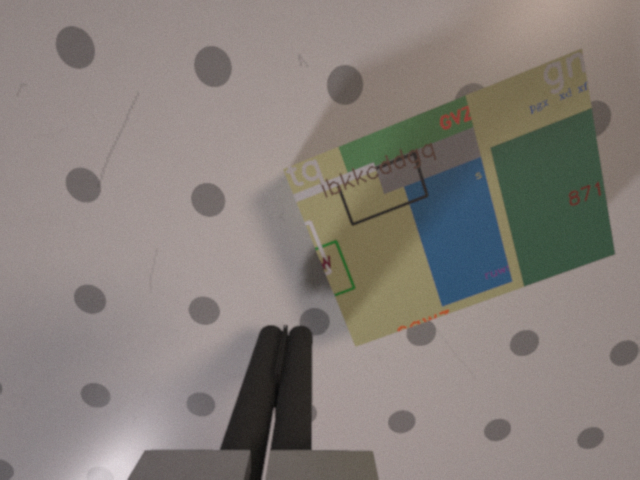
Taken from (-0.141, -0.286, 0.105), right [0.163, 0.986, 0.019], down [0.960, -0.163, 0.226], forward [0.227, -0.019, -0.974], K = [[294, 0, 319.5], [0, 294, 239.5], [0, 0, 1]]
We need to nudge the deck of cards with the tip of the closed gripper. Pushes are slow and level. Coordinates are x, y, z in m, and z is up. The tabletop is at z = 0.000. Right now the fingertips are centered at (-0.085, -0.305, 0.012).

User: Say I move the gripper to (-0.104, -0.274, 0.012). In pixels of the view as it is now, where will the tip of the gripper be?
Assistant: (366, 276)

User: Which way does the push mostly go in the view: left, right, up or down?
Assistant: right

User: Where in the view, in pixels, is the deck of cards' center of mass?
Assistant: (444, 210)

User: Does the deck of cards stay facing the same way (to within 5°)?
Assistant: Yes.
